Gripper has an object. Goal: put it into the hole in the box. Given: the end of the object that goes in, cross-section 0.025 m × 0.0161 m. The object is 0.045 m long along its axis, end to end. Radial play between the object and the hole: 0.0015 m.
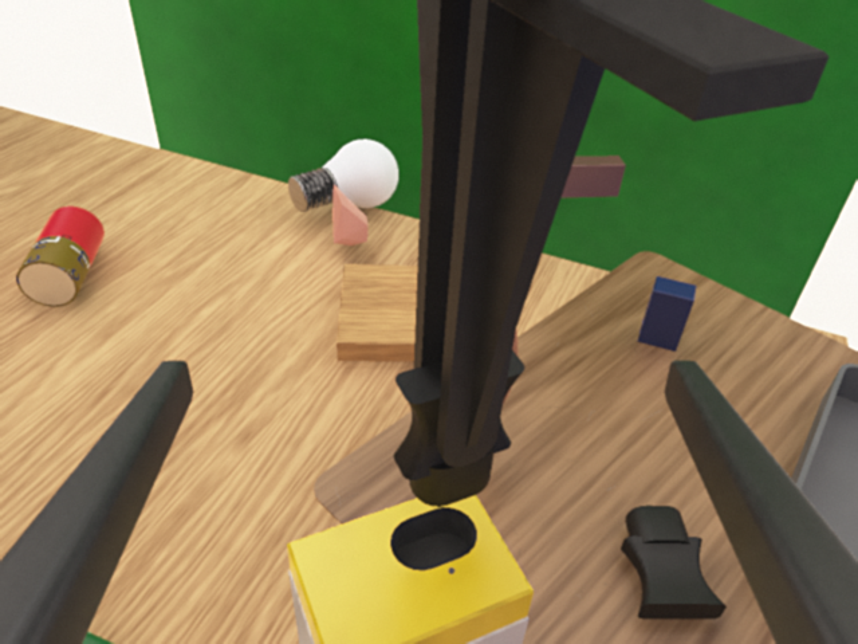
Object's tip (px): (449, 480)
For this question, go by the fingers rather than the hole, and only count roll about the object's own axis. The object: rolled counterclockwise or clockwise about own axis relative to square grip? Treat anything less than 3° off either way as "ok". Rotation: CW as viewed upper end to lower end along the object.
ok
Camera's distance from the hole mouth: 22.7 cm
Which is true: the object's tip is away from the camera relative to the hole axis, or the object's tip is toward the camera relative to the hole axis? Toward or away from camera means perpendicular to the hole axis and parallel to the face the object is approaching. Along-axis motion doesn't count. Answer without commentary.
Away
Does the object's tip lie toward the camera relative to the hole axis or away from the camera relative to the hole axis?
Away
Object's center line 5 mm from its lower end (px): (451, 470)
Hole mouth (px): (434, 537)
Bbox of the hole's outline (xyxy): [390, 507, 477, 570]
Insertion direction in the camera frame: [-0.05, 0.77, 0.64]
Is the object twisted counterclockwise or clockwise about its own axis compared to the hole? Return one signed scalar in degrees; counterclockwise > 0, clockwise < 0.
0
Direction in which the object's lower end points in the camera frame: [-0.05, 0.77, 0.64]
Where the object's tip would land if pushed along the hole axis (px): (445, 519)
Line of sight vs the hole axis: 33°
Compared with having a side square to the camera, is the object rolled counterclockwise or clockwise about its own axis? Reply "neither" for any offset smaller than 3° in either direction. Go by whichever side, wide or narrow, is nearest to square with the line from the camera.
Counterclockwise
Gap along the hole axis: 19.5 mm
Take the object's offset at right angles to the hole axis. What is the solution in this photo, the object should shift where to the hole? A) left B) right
A
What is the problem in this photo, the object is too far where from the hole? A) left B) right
B
